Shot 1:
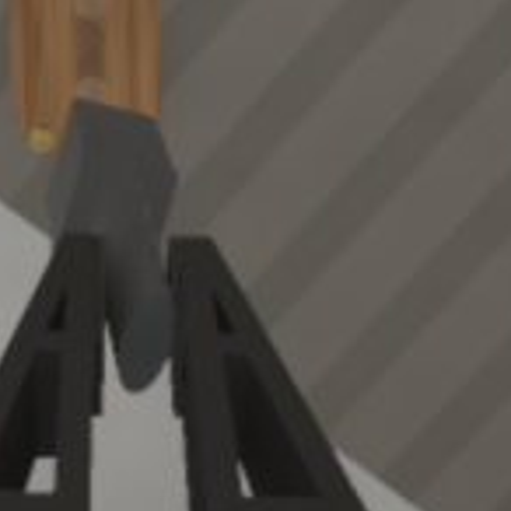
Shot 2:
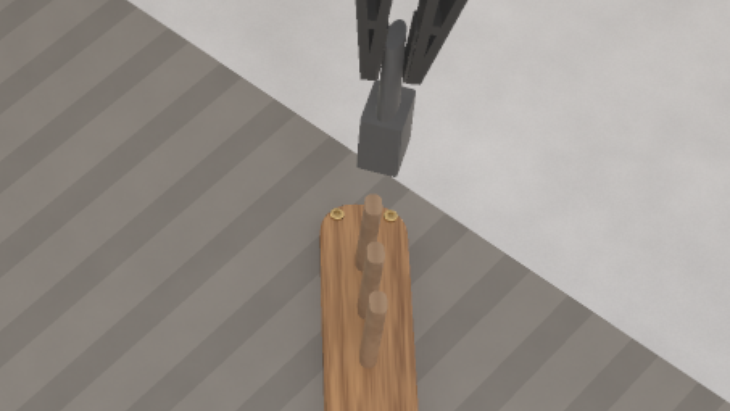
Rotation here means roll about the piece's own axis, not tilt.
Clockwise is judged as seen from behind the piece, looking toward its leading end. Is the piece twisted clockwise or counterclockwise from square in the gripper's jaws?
clockwise
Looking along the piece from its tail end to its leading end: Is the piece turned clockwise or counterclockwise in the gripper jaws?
clockwise
